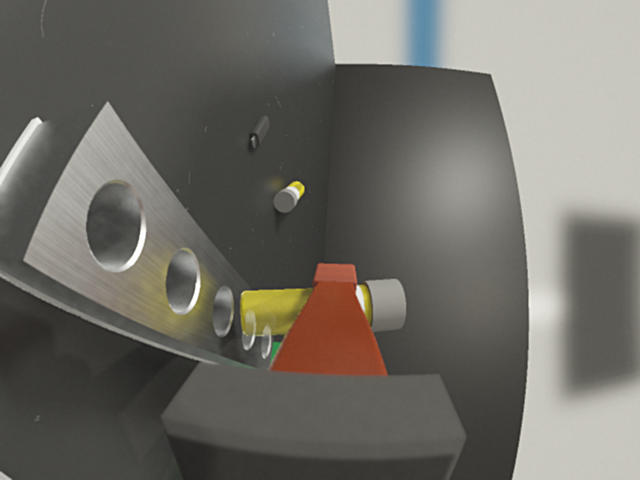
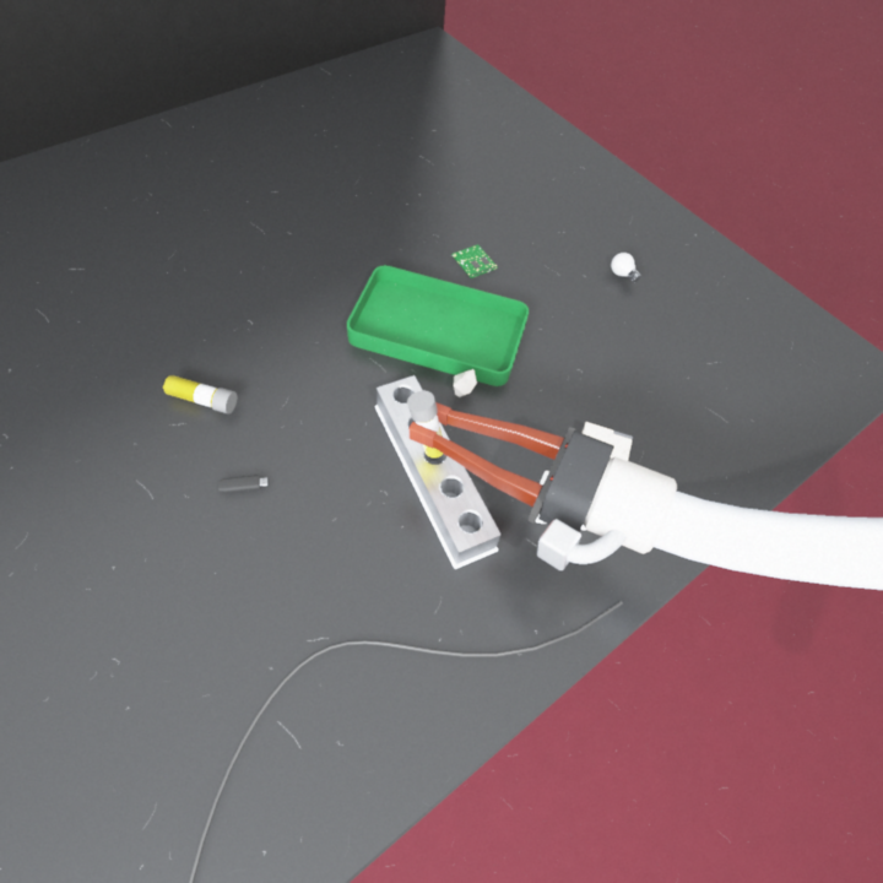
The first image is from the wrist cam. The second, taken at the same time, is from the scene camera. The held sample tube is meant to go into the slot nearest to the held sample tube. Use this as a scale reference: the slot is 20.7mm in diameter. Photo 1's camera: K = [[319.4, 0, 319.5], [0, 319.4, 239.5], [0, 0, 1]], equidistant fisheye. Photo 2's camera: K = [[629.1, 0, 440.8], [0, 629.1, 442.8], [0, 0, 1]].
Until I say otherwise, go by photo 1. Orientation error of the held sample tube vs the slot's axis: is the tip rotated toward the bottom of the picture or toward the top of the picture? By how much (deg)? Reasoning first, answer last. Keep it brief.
Tip at (243, 313)
50 mm back along its center line: (359, 307)
If it were straight, that would be at (363, 322)
The difference has a component of 15.1 px toward the top of the picture
At about 2.38 px/mm, that's 15.1 / 2.38 = 6.3 mm
Its back end leans asin(6.3 / 50) = 7° that way, so its tip points toward the bottom of the picture
Final answer: Down, 7 degrees
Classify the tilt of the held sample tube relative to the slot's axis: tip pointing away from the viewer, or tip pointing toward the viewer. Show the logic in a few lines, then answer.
If it were straight, the held sample tube would be seen about 70° from end-on
It's seen about 83° from end-on
Its back end leans 83 - 70 = 13° away from the viewer, so its tip points toward the viewer
Final answer: Toward
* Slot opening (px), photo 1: (223, 311)
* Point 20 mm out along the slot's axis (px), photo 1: (267, 315)
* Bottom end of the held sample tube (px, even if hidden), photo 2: (435, 449)
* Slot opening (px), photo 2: (434, 454)
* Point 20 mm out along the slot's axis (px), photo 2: (436, 443)
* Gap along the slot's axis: 9.1 mm
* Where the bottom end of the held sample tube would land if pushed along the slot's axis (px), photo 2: (435, 454)
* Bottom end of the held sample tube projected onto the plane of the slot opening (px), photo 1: (223, 311)
